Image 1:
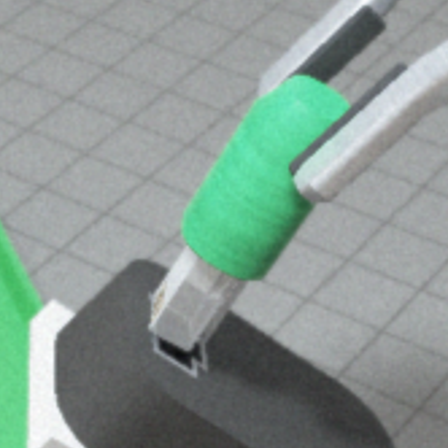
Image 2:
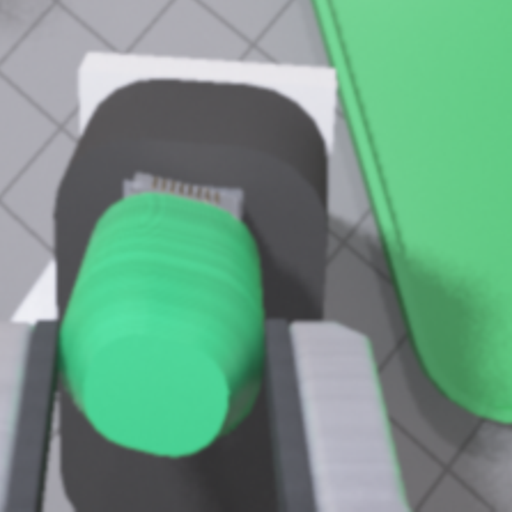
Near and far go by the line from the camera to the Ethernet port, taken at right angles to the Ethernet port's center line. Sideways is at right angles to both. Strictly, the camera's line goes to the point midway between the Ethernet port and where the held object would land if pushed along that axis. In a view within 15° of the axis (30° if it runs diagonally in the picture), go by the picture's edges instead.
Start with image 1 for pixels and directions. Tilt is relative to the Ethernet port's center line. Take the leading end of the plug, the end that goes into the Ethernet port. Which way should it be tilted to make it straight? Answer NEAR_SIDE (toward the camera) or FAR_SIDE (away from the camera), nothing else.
NEAR_SIDE
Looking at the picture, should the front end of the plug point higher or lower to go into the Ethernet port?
higher
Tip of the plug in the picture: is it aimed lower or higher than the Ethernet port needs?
lower
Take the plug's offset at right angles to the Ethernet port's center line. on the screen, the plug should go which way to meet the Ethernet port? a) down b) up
a
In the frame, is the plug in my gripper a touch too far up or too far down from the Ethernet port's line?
up
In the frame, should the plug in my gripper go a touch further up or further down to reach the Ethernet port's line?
down
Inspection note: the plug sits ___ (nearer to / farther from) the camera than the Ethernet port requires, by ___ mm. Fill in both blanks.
Nearer to, 1.0 mm
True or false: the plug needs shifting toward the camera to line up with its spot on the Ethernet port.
False
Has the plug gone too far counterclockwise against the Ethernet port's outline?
No
